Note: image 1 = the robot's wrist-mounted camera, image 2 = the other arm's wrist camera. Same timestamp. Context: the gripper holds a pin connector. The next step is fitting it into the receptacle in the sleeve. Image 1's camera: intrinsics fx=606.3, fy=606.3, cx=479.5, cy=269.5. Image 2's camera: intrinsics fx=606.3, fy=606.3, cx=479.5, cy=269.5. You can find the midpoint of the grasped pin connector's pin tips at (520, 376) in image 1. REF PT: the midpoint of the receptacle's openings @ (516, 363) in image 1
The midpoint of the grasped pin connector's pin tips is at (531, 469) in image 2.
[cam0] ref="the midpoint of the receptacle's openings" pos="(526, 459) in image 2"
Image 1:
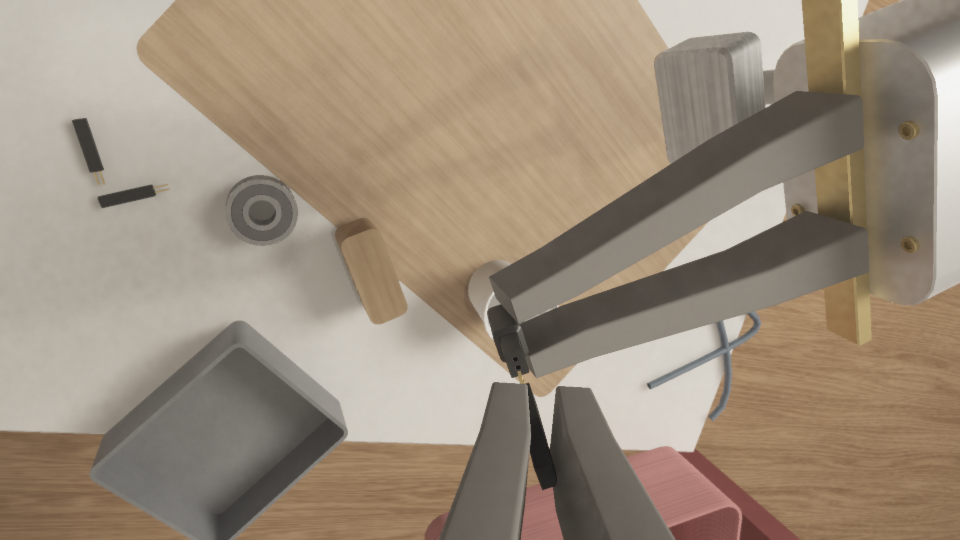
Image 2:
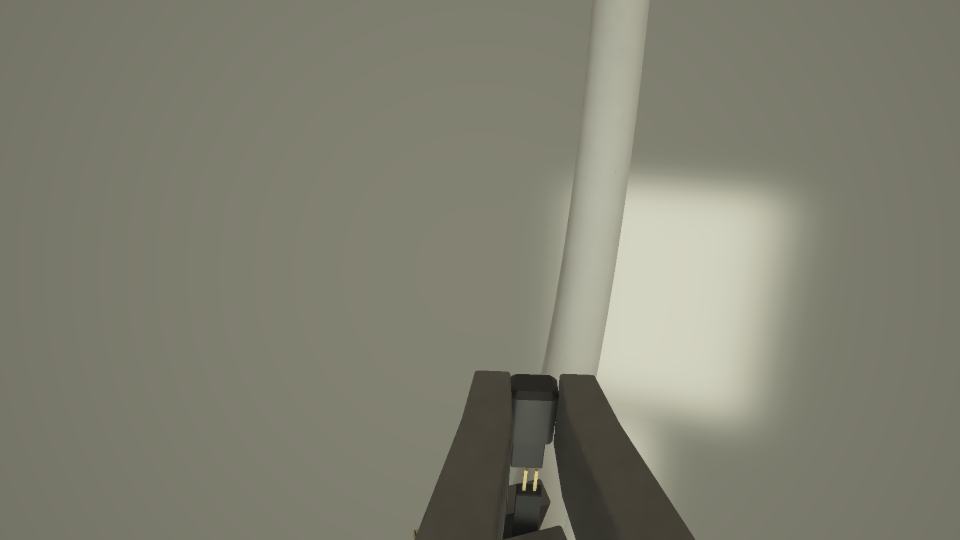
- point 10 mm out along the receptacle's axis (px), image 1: (523, 386)
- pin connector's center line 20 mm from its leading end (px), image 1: (534, 429)
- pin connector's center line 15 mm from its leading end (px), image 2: (526, 508)
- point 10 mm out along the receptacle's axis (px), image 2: (523, 487)
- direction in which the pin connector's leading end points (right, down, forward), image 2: [0.03, -0.83, -0.55]
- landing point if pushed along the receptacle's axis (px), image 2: (532, 459)
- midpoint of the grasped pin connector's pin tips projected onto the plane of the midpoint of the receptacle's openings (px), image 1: (518, 368)
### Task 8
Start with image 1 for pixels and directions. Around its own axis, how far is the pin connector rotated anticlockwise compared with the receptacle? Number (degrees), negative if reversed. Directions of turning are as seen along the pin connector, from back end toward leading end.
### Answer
+1
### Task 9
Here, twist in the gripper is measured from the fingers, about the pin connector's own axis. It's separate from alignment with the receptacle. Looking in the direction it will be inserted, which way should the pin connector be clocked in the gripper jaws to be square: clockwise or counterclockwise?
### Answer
Clockwise
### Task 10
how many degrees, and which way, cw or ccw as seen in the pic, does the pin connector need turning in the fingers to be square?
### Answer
21° cw
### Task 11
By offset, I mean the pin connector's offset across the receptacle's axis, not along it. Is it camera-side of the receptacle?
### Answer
No.
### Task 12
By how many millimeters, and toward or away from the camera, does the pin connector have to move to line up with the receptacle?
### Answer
1.5 mm toward the camera.
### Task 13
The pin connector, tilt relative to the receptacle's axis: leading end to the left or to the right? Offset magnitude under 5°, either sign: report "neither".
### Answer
neither
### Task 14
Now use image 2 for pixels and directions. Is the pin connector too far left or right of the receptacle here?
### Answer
right
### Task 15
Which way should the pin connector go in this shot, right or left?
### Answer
It should go left.
